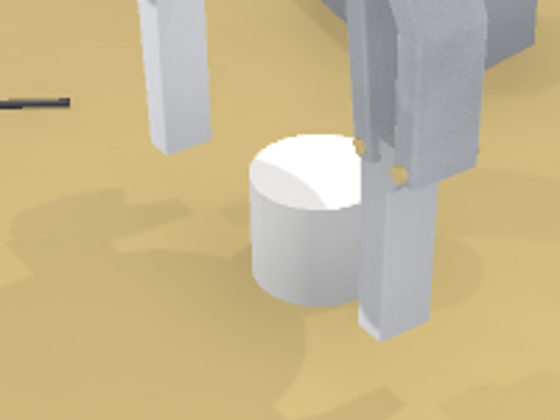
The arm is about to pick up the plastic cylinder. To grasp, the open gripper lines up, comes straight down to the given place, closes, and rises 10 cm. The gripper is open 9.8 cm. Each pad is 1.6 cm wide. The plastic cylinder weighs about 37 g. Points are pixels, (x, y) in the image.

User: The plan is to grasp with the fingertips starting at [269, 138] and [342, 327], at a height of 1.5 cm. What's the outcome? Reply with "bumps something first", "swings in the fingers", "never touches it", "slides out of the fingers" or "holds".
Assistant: holds
